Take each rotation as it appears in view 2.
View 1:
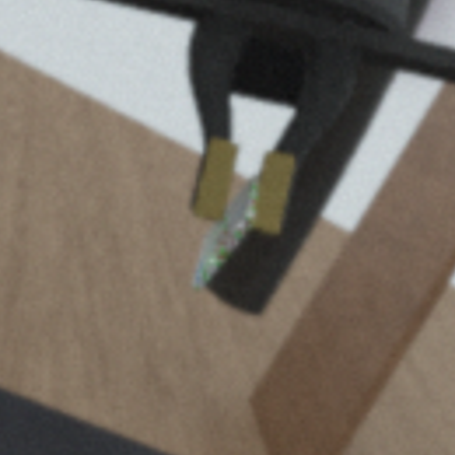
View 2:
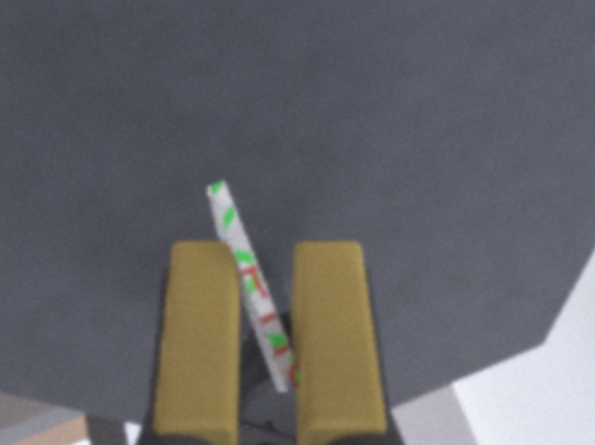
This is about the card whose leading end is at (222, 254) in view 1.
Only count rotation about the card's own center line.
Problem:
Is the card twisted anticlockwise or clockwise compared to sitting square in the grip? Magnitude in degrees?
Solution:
anticlockwise, 23°

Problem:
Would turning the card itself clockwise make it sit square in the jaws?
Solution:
yes

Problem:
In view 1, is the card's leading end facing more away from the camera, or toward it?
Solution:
toward
